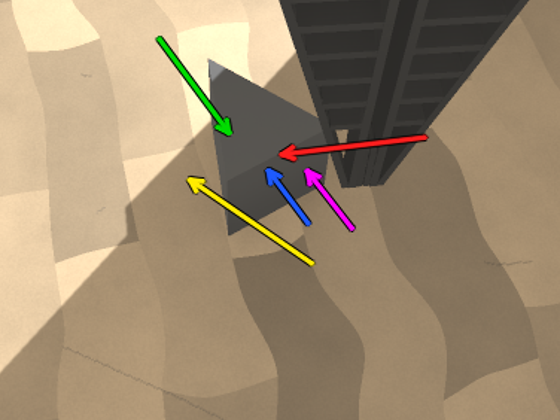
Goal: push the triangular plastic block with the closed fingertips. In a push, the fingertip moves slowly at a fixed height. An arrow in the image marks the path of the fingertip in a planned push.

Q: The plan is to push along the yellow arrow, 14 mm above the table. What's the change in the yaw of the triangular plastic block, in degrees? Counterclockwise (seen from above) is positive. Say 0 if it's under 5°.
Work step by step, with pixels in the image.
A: The push goes from (312, 263) to (189, 179).
In the image, it goes mostly left.
The center of mass is at (254, 150). Projected to the push's height, it's at (254, 156).
The push's line passes below the center of mass.
Pushing left, below the center of mass, turns it clockwise.
Answer: -52
